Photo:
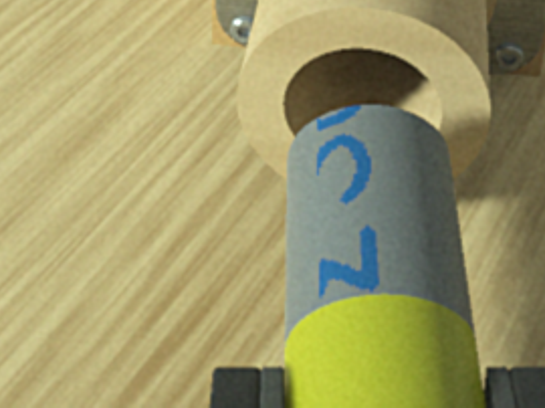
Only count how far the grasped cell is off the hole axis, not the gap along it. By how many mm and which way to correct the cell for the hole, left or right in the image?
1.4 mm left

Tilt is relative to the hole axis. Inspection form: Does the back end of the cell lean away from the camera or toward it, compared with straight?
The back end leans 5° away from the camera.

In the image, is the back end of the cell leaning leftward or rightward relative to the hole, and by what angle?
Rightward, 7°

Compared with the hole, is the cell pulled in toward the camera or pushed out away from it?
Pulled in
